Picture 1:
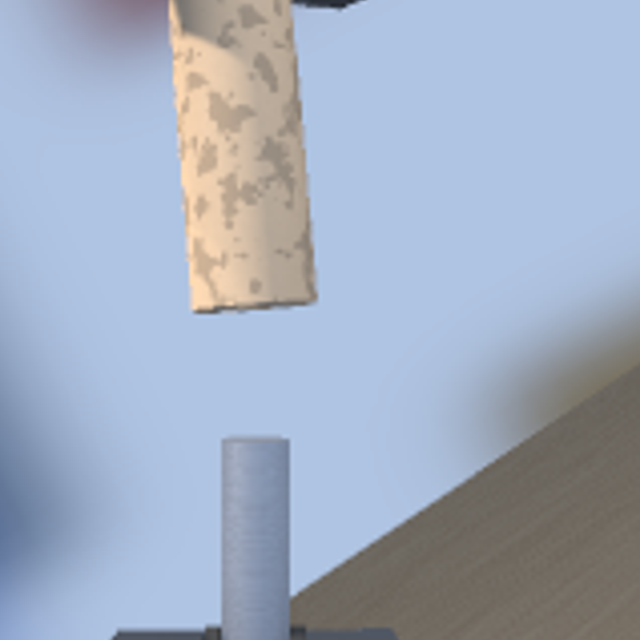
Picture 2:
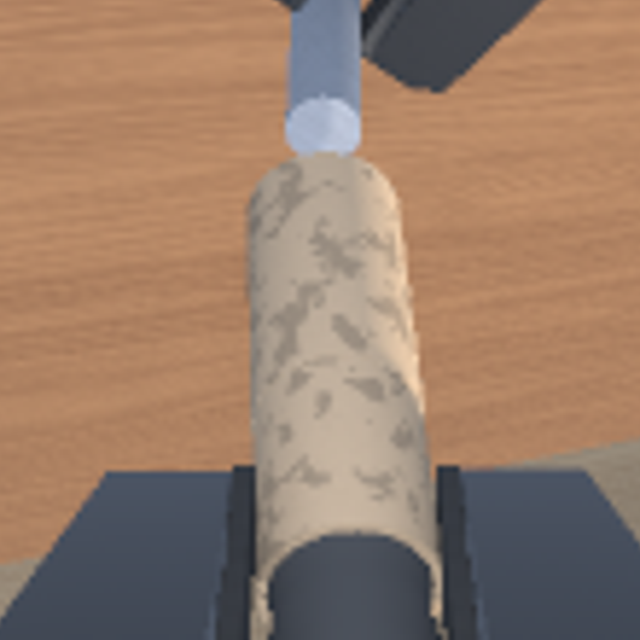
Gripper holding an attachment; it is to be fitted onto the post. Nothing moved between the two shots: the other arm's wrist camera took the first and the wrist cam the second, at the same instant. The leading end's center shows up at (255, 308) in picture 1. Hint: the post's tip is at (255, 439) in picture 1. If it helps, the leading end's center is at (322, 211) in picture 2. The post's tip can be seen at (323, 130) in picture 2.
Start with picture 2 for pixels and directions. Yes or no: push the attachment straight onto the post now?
No. Tilt the attachment's tail end 3 deg left and 4 deg toward the camera, pivoting on its leading end. Then push it straight on.
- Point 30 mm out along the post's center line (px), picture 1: (255, 101)
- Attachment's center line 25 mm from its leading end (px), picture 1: (232, 30)
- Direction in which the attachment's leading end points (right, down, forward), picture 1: [0.08, 1.00, -0.05]
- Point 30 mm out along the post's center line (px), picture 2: (320, 367)
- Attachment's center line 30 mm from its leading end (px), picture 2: (344, 513)
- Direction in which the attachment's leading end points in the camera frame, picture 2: [-0.06, -0.49, 0.87]
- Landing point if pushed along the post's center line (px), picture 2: (324, 130)
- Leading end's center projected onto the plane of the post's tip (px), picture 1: (254, 439)
